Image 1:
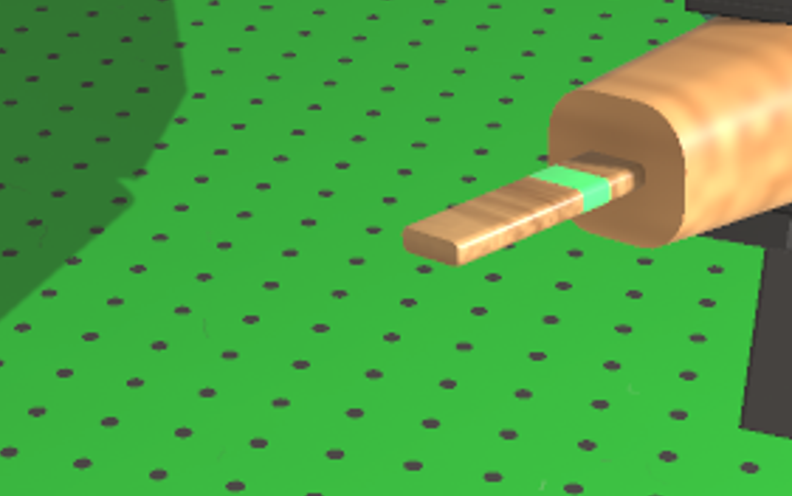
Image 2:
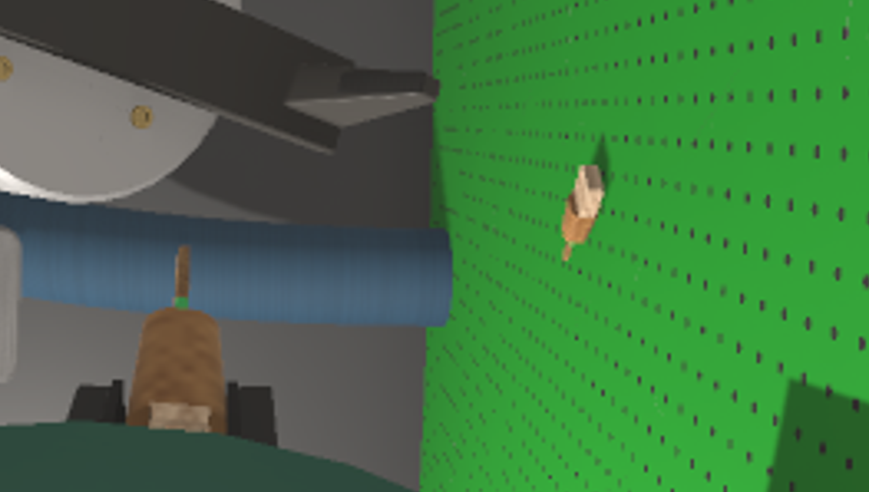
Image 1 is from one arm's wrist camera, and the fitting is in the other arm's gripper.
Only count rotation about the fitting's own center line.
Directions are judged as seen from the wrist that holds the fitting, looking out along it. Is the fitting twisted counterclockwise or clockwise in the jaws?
Clockwise

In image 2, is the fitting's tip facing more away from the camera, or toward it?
Away

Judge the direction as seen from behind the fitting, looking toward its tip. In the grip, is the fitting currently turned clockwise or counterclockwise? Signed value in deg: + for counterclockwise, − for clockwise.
-7
